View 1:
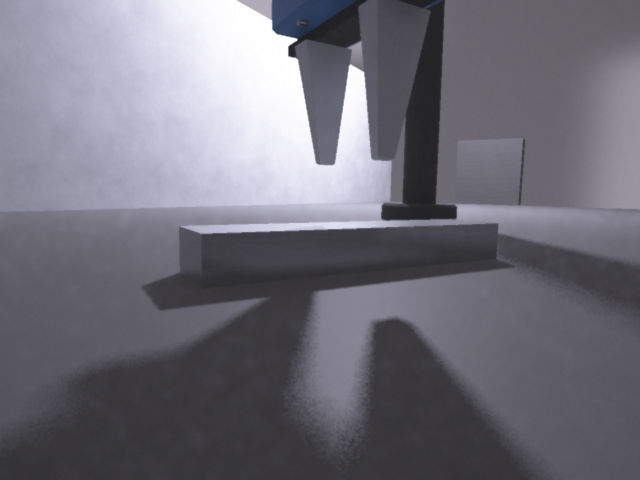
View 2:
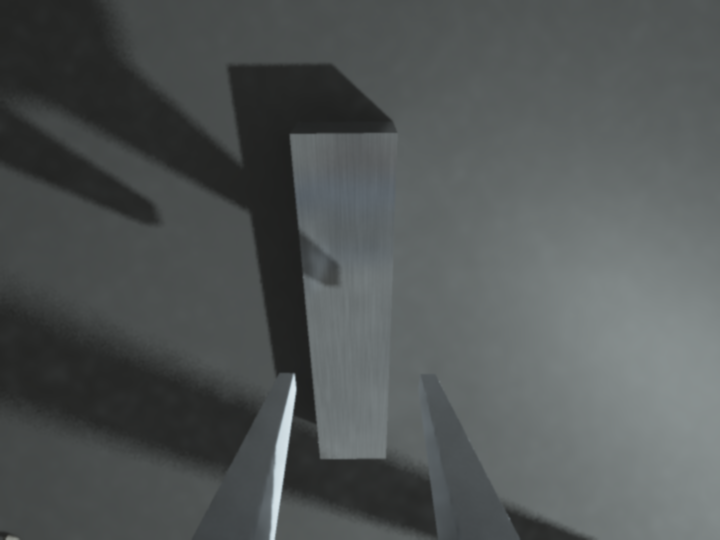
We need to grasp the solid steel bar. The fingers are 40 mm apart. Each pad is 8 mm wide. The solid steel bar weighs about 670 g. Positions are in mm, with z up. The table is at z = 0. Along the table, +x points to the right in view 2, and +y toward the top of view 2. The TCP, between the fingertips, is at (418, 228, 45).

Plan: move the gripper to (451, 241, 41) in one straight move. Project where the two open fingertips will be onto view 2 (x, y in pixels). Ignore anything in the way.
(397, 339) and (524, 340)

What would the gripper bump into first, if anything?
Nothing

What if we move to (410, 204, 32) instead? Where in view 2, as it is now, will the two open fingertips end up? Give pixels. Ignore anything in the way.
(282, 399) and (387, 400)

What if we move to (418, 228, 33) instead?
(300, 355) and (414, 355)

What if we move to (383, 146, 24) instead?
(241, 473) and (326, 473)
